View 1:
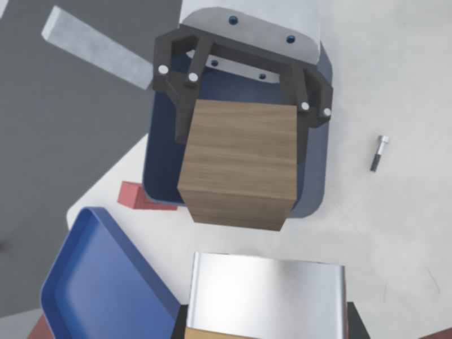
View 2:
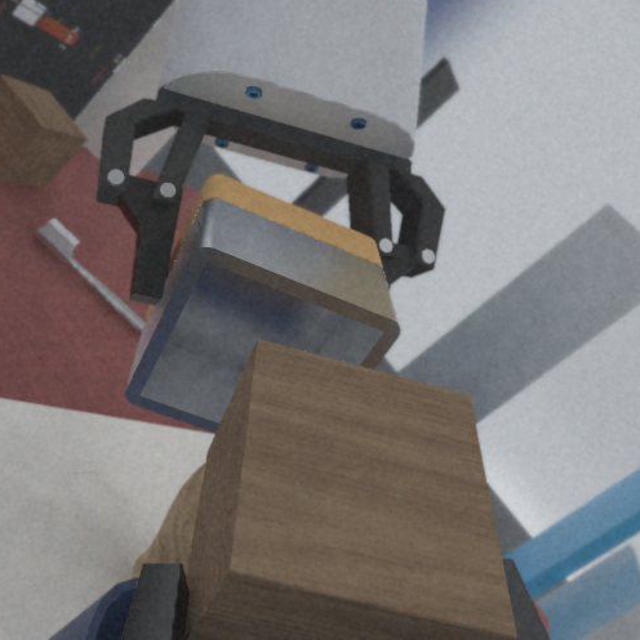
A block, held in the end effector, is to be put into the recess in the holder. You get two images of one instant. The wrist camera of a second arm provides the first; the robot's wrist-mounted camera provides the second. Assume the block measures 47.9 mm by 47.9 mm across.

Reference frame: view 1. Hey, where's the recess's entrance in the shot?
(269, 258)
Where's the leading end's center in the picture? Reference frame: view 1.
(236, 213)
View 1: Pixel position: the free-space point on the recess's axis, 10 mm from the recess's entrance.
(270, 235)
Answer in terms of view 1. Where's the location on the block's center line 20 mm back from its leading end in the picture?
(240, 175)
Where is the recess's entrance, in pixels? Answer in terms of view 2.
(256, 365)
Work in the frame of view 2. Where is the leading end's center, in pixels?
(326, 424)
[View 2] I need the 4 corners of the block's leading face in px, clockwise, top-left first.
(257, 337), (470, 393), (380, 493), (207, 450)
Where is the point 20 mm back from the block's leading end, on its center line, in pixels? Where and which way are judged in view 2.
(325, 504)
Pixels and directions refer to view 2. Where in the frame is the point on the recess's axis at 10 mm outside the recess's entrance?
(255, 391)
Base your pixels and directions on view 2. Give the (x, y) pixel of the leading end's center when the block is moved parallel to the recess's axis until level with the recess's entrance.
(320, 370)
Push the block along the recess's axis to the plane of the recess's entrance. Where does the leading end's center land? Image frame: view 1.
(233, 254)
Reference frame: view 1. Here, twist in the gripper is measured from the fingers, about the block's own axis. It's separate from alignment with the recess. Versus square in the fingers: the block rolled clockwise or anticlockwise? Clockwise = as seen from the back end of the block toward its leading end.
Clockwise
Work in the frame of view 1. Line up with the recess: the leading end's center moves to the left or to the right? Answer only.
Right
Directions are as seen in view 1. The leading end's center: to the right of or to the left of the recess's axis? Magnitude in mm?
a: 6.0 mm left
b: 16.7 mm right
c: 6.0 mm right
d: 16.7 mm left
d
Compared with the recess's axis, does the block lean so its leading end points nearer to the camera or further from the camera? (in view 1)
Nearer
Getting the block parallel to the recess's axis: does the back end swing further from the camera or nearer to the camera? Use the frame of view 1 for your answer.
Nearer
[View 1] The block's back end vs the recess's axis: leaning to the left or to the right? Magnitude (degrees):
1 degree right
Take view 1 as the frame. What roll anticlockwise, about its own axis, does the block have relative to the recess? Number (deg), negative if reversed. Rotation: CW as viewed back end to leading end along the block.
9
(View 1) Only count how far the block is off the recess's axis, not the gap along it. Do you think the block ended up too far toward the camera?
Yes
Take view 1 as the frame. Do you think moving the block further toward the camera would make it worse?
Yes
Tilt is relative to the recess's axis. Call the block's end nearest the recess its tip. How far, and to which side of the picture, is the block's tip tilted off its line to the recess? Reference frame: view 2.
5° to the right
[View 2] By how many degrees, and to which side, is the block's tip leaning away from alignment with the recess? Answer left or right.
5 degrees, right
